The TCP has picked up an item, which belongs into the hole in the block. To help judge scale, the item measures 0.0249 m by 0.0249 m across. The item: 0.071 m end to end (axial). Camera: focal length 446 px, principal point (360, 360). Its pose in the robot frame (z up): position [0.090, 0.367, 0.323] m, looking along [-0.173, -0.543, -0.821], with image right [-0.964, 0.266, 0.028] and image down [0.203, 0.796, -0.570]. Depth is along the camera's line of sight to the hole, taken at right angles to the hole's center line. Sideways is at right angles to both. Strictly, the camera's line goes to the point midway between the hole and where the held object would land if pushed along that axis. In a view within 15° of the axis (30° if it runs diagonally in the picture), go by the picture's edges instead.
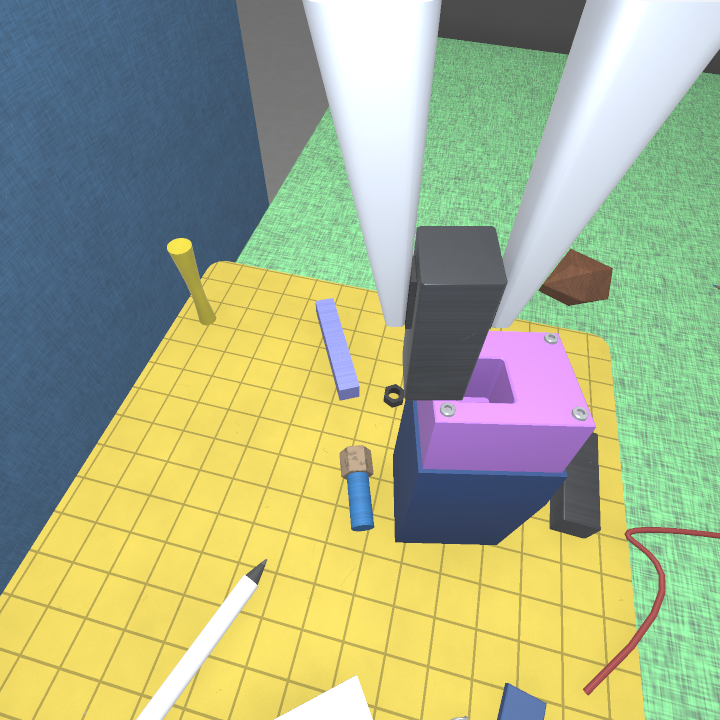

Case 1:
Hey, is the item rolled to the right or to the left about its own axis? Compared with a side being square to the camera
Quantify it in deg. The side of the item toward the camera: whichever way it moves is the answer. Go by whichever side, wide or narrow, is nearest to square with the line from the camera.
Right, 15°

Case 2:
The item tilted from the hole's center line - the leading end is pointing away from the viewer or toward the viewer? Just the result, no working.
Away

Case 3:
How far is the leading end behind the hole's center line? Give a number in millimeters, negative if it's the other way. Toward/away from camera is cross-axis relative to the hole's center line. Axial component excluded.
-8.9

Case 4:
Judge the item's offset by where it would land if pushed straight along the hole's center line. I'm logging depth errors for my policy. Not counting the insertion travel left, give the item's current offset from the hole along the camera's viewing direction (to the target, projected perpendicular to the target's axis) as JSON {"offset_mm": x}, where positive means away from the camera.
{"offset_mm": -8.9}

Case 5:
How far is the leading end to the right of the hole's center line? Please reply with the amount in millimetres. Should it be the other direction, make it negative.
-20.7

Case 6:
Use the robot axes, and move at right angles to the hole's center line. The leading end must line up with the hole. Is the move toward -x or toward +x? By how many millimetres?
-x, 21.9 mm

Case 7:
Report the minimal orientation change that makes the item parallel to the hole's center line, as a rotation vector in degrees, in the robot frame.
[8, -5, 0]

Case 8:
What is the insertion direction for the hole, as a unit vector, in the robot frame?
[0.04, 0.13, -0.99]
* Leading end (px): (431, 375)
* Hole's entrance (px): (481, 378)
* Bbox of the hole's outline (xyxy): [448, 356, 516, 402]
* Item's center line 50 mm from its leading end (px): (449, 300)
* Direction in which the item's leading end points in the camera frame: [0.02, 0.54, 0.84]
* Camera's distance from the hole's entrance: 20.5 cm
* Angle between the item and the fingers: 2°
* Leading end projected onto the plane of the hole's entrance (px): (430, 379)
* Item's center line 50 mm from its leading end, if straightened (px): (452, 283)
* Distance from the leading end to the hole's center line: 22.5 mm
